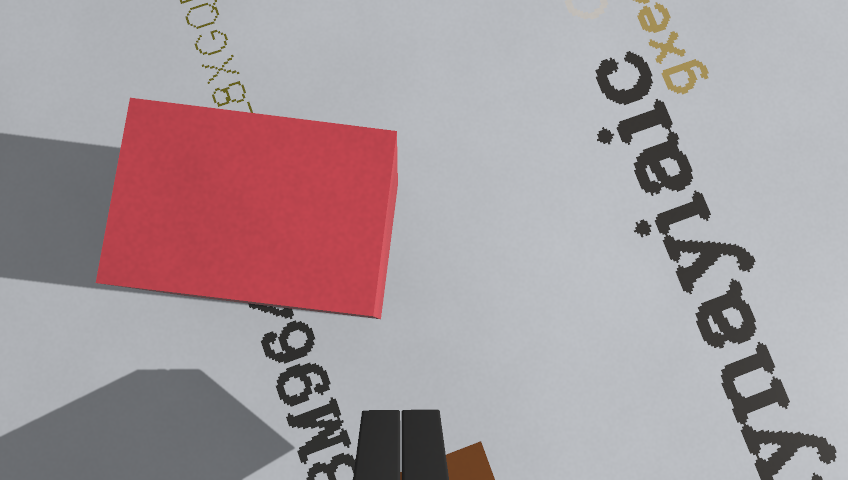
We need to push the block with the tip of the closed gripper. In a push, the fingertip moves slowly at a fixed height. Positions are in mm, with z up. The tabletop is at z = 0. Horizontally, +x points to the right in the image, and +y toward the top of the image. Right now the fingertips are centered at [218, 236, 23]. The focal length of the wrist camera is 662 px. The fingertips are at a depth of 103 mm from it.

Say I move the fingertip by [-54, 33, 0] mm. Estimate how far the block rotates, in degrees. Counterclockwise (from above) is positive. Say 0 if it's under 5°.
-20

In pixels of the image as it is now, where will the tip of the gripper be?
[63, 236]

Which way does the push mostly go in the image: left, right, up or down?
left

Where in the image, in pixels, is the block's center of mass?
[274, 224]

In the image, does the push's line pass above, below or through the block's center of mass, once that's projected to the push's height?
Below it
